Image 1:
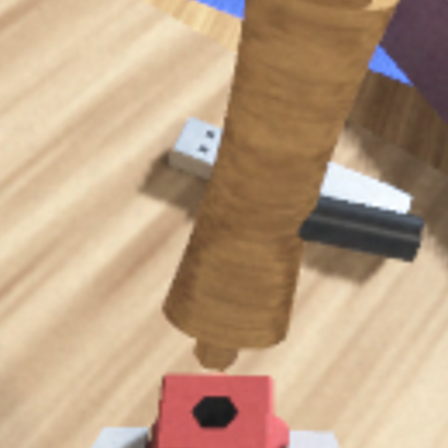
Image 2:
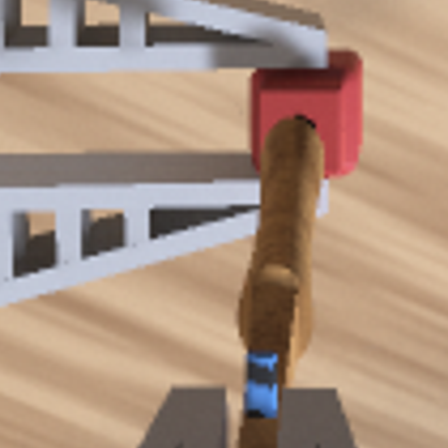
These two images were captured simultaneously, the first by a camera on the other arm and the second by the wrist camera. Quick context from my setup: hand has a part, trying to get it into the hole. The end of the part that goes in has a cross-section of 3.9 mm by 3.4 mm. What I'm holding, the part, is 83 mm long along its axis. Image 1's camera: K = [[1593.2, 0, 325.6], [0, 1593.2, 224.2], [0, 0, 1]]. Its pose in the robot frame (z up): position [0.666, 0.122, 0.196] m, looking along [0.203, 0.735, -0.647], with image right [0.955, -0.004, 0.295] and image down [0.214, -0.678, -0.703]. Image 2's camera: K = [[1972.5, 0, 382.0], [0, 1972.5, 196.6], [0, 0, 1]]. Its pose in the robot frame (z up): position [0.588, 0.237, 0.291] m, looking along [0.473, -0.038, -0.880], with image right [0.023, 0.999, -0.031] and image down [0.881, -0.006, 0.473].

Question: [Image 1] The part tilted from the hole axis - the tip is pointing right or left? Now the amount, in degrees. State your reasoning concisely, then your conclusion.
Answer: Tip at (214, 357)
30 mm back along its center line: (292, 92)
If it were straight, that would be at (203, 89)
The difference has a component of 88.6 px right
At about 13.08 px/mm, that's 88.6 / 13.08 = 6.8 mm
Its tail end leans asin(6.8 / 30) = 13° that way, so its tip points left
Answer: left, 13°

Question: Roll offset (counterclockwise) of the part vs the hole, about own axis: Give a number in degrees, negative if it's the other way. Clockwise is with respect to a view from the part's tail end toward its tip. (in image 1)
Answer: -1

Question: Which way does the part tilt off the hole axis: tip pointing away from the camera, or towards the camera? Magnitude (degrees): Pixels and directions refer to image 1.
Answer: towards, 1°

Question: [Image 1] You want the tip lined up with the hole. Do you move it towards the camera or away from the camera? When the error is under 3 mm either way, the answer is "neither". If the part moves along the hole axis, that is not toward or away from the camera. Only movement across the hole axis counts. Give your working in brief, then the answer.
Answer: Tip at (214, 357), hole at (214, 412)
Gap along the axis ≈ 7.3 mm
Pushed straight in, it lands at (216, 411)
Its miss has a component of 0.5 px away from the camera
Scale that way ≈ 8.3 px/mm
Offset = 0.5 / 8.3 = 0.1 mm
Answer: neither

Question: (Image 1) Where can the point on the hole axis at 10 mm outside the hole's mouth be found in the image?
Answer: (211, 337)

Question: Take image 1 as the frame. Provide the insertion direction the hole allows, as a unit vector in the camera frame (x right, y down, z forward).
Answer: [-0.02, 0.73, 0.68]

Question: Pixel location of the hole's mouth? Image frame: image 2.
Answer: (299, 132)

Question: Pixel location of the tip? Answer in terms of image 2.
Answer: (294, 145)

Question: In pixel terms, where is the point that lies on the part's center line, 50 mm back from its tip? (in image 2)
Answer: (269, 369)

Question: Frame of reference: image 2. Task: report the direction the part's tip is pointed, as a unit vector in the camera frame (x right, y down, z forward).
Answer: [0.00, -0.43, 0.90]

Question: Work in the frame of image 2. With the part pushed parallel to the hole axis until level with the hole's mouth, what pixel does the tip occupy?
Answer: (299, 133)

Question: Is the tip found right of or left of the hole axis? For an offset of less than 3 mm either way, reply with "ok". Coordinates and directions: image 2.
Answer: ok
